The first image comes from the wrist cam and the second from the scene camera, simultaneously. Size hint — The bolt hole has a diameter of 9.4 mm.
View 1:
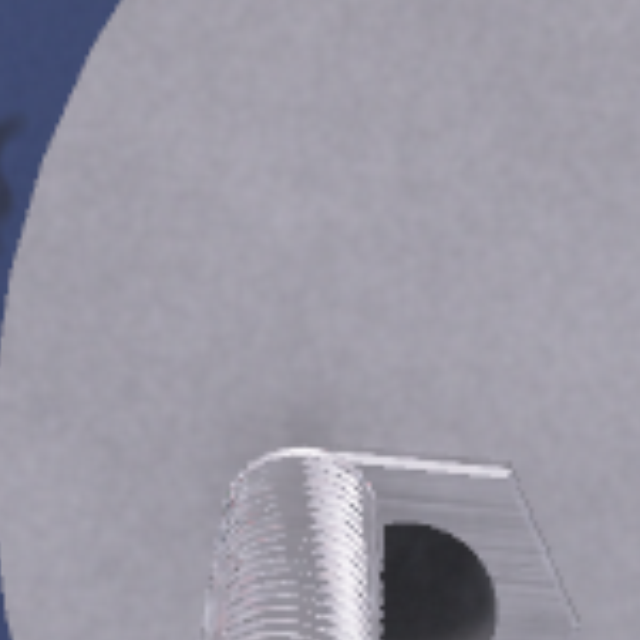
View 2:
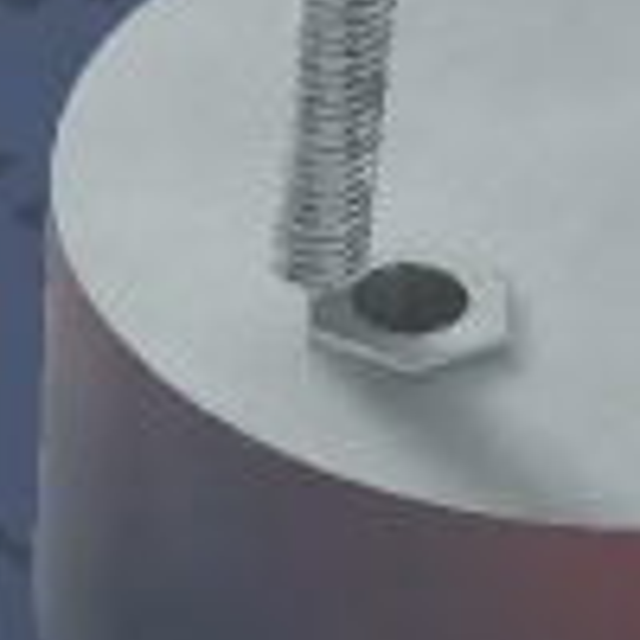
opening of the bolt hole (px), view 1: [404, 613]
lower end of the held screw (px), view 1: [301, 519]
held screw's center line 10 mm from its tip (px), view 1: [295, 587]
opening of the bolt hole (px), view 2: [410, 298]
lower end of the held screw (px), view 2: [317, 261]
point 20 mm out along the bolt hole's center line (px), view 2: [428, 90]
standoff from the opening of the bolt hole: 2 mm
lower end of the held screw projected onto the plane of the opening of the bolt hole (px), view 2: [315, 285]
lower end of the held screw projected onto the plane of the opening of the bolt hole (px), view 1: [300, 508]

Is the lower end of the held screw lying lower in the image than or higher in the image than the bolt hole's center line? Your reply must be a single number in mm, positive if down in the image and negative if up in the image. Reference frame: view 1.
-5

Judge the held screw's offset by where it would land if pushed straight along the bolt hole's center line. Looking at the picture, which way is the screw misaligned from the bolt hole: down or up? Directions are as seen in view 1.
Up

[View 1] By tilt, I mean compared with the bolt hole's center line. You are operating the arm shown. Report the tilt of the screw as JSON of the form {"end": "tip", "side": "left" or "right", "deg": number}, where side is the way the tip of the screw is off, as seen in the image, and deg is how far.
{"end": "tip", "side": "right", "deg": 3}

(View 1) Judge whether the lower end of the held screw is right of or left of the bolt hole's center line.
left

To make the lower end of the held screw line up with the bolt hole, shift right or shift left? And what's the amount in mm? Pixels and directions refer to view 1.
5 mm right

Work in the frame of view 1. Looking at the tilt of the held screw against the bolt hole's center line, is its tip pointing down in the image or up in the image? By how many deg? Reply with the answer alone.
5° up
